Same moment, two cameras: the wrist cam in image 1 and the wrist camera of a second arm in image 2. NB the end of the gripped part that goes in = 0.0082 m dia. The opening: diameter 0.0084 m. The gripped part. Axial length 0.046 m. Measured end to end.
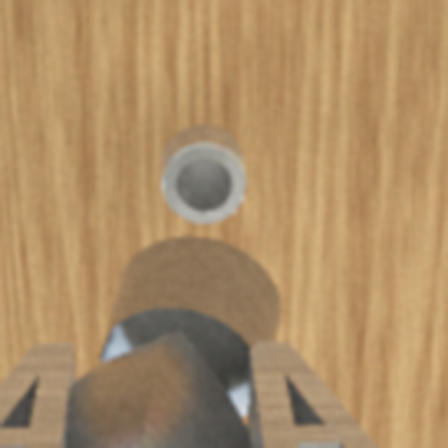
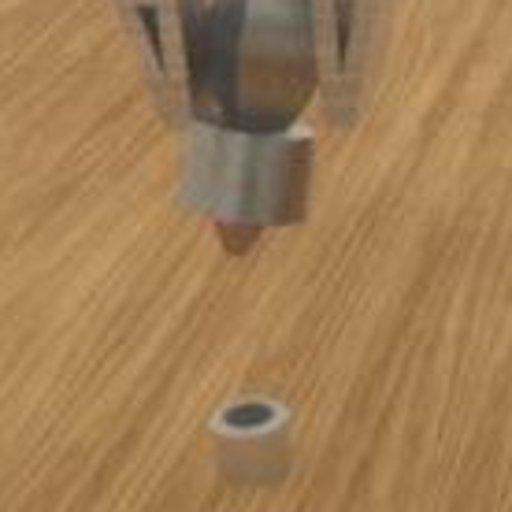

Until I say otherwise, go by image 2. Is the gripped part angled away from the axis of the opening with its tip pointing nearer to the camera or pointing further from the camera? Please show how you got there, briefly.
If it were straight, the gripped part would be seen about 67° from end-on
It's seen about 76° from end-on
Its back end leans 76 - 67 = 9° further from the camera, so its tip points nearer to the camera
So: nearer

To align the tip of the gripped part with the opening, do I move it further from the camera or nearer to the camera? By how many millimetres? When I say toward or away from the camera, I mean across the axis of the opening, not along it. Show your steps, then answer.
Image 2: tip at [234, 253], opening at [248, 415]
Image 1: tip at [208, 272], opening at [204, 185]
Let g be the gap along the axis, d the offset away from image 2's camera, and s the offset to the right in image 2
s ≈ 1.0 mm
In image 2 it looks 25.1 mm out along the axis: 0.88 g + 0.48 d = 25.1
In image 1 it looks 11.1 mm out along the axis: 0.33 g + 0.91 d + 0.25 s = 11.1
Solving: g = 27.4 mm, d = 2.0 mm
So: 2.0 mm nearer

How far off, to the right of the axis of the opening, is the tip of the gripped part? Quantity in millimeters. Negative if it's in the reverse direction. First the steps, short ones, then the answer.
Tip at [234, 253], opening at [248, 415]
Gap along the axis ≈ 27.4 mm
Pushed straight in, it lands at [253, 408]
Its miss has a component of 6.3 px to the right
Scale that way ≈ 6.16 px/mm
Offset = 6.3 / 6.16 = 1.0 mm
So: 1.0

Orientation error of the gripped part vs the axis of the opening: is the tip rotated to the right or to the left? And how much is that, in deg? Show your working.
Tip at [234, 253]
30 mm back along its center line: [262, 58]
If it were straight, that would be at [211, 64]
The difference has a component of 52.2 px to the right
At about 6.79 px/mm, that's 52.2 / 6.79 = 7.7 mm
Its back end leans asin(7.7 / 30) = 15° that way, so its tip points to the left
So: 15 degrees left
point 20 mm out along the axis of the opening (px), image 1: [208, 234]
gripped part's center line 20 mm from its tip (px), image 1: [180, 371]
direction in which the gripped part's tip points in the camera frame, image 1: [0.17, -0.57, 0.80]
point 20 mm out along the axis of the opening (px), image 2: [234, 303]
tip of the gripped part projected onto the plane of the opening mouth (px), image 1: [202, 200]
